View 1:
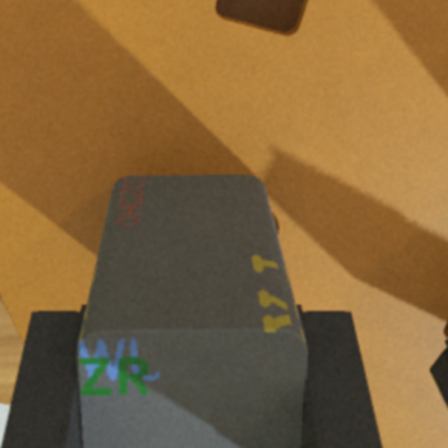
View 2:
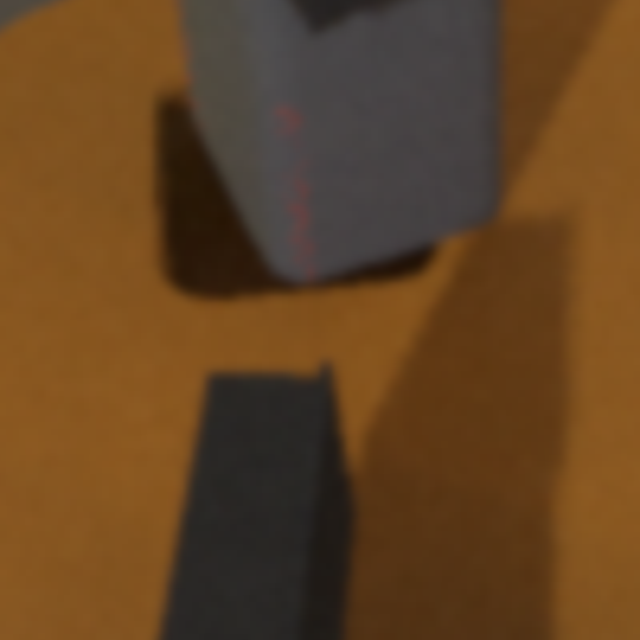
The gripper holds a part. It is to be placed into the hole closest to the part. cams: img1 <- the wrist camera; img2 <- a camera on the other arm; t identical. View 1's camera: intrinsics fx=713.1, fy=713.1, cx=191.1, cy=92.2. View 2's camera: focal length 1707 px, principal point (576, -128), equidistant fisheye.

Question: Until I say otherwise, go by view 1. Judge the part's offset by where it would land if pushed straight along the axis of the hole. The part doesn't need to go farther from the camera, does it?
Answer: Yes, it does.

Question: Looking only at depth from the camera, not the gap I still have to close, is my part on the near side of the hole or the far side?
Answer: It's on the near side.

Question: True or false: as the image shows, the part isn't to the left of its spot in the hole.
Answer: True

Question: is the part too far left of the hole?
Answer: no

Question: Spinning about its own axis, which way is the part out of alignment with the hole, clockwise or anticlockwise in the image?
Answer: It's out anticlockwise.
